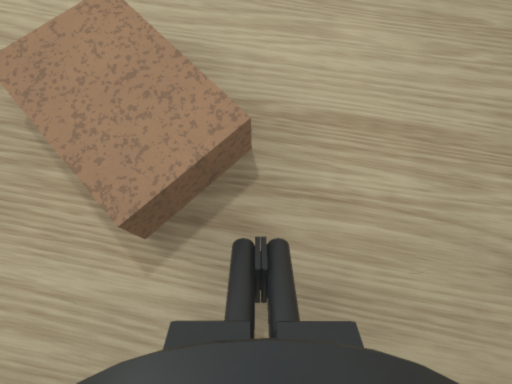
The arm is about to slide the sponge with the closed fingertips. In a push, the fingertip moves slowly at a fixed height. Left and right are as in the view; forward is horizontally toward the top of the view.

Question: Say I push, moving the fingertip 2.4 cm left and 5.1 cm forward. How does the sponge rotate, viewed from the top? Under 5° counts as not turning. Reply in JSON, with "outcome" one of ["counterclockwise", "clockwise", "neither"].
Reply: {"outcome": "counterclockwise"}
